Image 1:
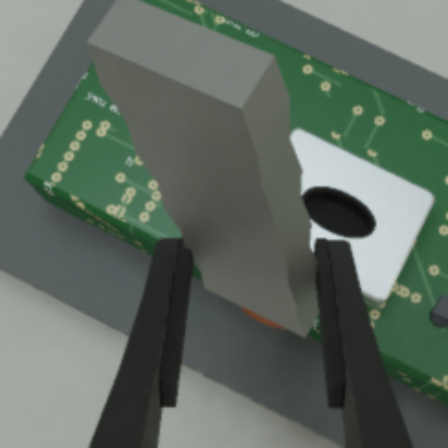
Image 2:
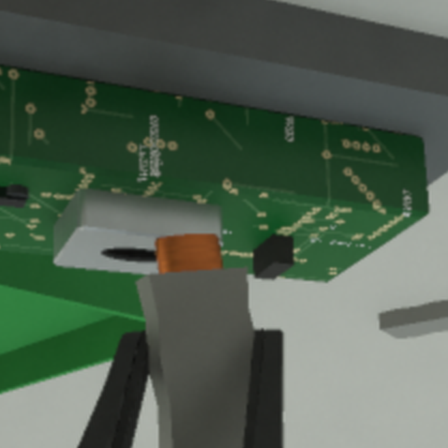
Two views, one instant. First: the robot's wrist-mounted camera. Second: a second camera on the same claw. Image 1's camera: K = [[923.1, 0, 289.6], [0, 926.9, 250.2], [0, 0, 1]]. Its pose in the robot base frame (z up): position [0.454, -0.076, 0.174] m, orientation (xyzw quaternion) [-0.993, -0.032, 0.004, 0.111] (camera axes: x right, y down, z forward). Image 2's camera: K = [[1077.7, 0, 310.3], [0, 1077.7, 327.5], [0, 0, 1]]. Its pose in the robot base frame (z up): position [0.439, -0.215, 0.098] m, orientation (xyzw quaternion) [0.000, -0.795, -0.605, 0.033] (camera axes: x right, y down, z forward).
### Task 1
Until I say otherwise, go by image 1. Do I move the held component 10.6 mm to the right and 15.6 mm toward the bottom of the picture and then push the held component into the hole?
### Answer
No. That move goes the wrong way. Tilt the held component's rear end 5.4 degrees to the right and 10.1 degrees toward the bottom of the picture, pivoting on its tip. Move the held component 10.6 mm to the right and 15.6 mm toward the top of the picture. Then guide it straight in.

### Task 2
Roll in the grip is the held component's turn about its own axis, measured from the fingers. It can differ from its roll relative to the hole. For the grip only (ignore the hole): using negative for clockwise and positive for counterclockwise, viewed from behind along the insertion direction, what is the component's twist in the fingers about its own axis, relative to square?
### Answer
-29.1°

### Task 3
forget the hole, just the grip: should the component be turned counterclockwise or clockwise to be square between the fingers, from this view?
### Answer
counterclockwise
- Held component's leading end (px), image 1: (269, 308)
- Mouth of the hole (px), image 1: (338, 212)
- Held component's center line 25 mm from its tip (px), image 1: (246, 241)
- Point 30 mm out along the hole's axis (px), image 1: (350, 149)
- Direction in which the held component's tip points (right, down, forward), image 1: [0.09, 0.39, 0.92]
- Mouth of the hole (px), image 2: (137, 255)
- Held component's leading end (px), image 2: (186, 237)
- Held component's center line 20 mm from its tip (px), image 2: (204, 362)
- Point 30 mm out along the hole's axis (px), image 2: (139, 426)
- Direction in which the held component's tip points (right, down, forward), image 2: [-0.15, -0.98, 0.09]
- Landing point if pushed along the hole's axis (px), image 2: (186, 219)
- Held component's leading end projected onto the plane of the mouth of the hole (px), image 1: (269, 311)
